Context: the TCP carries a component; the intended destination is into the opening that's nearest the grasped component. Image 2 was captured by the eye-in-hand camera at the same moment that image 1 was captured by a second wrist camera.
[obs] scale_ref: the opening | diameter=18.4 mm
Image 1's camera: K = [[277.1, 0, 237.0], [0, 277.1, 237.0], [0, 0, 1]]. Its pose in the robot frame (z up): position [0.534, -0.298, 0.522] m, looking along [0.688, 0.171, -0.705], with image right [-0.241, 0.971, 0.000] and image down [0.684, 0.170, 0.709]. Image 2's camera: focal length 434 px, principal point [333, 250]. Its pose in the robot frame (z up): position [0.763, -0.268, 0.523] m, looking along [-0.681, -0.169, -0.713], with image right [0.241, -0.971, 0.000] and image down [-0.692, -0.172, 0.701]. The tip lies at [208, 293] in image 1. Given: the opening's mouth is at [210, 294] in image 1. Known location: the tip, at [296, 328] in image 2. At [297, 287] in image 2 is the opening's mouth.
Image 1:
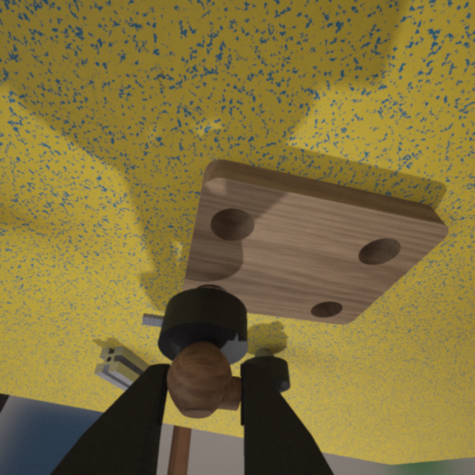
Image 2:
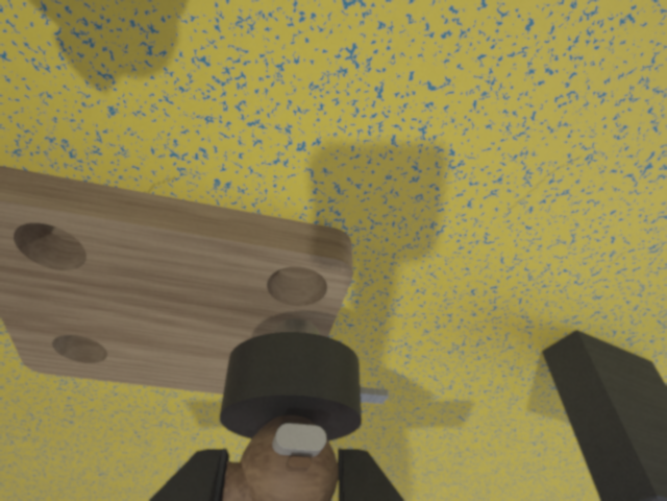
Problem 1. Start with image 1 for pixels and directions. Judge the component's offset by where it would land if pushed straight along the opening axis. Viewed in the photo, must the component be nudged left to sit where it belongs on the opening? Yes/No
No
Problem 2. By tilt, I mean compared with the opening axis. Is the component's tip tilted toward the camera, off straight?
No.
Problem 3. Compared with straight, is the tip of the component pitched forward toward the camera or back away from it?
The tip is pitched back away from the camera.
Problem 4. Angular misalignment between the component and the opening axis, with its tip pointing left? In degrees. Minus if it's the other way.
-1
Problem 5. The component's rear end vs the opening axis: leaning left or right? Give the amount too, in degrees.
left, 1°
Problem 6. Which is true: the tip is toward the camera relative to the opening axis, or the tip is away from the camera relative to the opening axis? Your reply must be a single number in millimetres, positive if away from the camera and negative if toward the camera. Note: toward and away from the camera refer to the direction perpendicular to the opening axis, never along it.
-11
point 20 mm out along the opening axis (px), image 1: [207, 328]
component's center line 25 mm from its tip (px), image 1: [203, 340]
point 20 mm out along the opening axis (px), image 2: [292, 343]
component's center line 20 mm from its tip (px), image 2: [293, 391]
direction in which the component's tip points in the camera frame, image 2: [0.00, -0.76, 0.65]
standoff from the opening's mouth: 7 mm
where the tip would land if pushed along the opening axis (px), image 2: [298, 310]
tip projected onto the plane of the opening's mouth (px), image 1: [209, 281]
